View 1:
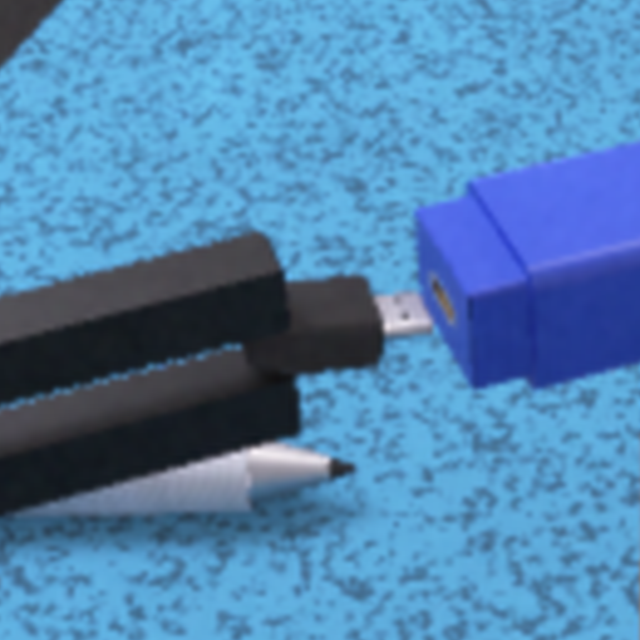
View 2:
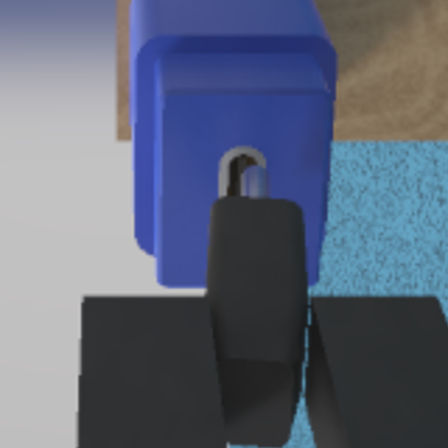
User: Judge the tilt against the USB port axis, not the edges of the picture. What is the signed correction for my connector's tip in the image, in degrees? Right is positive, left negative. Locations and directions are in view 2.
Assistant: -7°
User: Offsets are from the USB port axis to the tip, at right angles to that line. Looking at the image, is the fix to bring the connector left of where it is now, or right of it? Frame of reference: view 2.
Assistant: The fix is to bring it left.
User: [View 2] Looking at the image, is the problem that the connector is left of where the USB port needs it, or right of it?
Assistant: It's right of it.
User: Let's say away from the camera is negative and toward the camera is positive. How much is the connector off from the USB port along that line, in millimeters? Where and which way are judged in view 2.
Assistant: +1 mm
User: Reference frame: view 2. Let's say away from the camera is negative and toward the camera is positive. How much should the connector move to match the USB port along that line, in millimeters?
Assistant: -1 mm
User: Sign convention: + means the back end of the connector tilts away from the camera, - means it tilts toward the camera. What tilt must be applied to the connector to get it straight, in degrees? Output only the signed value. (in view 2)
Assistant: -3
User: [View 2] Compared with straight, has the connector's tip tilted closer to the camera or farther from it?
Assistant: Closer to the camera.
